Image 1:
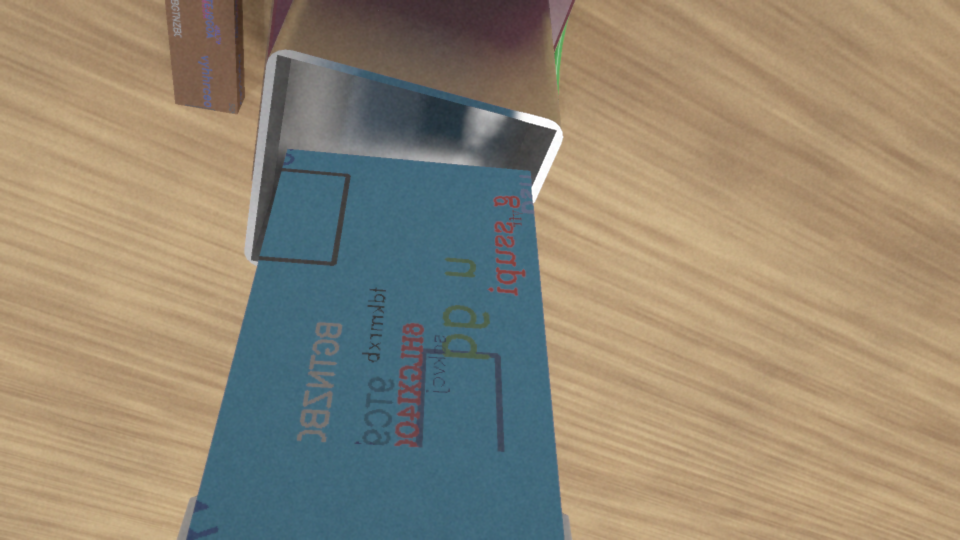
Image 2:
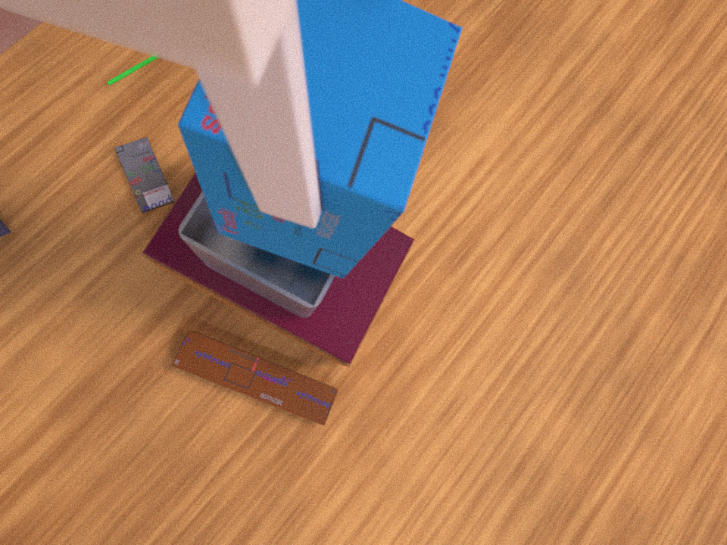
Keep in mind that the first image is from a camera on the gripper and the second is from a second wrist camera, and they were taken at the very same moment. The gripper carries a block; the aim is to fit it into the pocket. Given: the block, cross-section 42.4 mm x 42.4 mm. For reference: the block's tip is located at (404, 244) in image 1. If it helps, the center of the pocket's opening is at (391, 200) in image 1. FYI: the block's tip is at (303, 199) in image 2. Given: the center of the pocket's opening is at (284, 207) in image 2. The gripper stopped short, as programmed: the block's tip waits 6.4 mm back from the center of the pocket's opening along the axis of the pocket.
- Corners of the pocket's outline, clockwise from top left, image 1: (277, 54), (557, 129), (478, 309), (250, 260)
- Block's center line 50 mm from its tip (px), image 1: (386, 477)
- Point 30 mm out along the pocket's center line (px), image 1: (374, 314)
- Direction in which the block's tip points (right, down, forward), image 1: [-0.01, -0.72, 0.69]
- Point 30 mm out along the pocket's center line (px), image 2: (285, 177)
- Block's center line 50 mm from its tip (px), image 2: (319, 127)
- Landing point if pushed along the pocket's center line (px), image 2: (303, 204)
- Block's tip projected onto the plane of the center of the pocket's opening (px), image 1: (407, 222)

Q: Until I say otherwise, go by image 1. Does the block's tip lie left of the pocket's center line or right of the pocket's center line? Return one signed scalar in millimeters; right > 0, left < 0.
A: 3.6

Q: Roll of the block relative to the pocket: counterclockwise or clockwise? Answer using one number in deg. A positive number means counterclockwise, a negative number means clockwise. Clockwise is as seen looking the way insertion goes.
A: 10

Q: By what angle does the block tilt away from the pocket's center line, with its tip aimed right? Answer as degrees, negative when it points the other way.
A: -2

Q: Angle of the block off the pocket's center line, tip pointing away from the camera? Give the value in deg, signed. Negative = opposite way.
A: -1

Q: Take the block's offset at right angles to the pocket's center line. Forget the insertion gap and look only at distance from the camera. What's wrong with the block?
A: Too far from the camera.

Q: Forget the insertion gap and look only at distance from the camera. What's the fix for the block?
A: Move it toward the camera.
